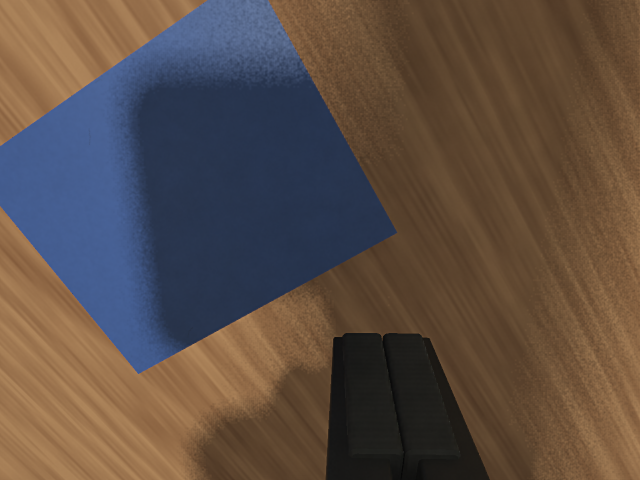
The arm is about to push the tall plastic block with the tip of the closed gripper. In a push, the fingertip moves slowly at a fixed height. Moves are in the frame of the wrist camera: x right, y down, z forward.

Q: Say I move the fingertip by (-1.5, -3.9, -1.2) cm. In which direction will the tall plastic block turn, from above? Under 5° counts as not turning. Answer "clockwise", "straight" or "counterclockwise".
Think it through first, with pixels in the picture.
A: The push goes from (379, 360) to (311, 178).
In the picture, it goes mostly up.
The center of mass is at (236, 170).
The push's line passes right of the center of mass.
Pushing up, right of the center of mass, turns it counterclockwise.
Answer: counterclockwise
